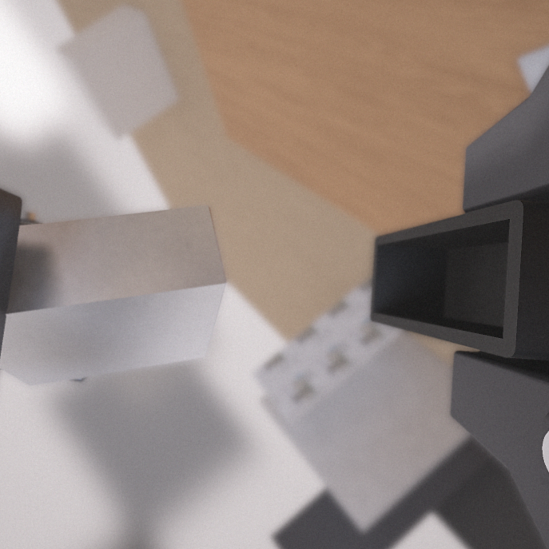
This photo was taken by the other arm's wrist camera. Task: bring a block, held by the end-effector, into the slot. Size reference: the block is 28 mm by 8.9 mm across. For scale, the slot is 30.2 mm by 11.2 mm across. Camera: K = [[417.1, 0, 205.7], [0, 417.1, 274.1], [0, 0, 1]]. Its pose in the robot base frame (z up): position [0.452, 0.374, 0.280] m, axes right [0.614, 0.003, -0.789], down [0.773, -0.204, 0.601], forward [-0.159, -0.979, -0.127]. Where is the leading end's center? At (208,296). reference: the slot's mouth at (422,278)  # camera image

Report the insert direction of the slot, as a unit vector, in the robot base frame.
[0.66, -0.01, -0.75]
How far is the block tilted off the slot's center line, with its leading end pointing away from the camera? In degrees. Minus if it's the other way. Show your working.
If it were straight, the block would be seen about 90° from end-on
It's seen about 82° from end-on
Its rear end leans 90 - 82 = 8° closer to the camera, so its leading end points farther from the camera
Answer: +8
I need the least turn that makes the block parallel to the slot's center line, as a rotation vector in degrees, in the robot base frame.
[4, -13, 4]
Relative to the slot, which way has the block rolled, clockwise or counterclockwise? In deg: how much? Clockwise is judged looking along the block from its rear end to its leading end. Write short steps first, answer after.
Across its leading end, its midline runs from (202,265) to (214,329)
Matched to the slot, that would run from (203,261) to (212,330)
So it's rolled about 25° counterclockwise
Answer: counterclockwise, 25 degrees
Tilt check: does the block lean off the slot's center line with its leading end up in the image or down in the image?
up
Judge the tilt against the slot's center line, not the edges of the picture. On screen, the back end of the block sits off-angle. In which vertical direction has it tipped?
Down
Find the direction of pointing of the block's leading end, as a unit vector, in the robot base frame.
[0.48, -0.11, -0.87]
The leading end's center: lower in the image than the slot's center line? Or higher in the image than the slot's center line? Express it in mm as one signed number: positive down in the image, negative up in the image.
+4.1
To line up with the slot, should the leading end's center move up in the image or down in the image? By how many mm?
up, 4.1 mm
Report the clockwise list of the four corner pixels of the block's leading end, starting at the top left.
(210,204), (228,282), (206,357), (196,303)
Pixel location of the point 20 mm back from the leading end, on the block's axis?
(46,319)
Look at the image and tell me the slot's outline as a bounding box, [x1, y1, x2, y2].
[373, 218, 509, 338]
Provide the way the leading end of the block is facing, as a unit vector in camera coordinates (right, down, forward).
[0.98, -0.13, 0.14]
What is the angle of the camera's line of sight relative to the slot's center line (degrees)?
63 degrees
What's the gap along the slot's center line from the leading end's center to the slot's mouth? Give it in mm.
27.5 mm
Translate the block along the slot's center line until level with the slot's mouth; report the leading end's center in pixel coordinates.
(422,310)
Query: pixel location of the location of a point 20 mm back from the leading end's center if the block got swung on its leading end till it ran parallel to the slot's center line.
(52,286)
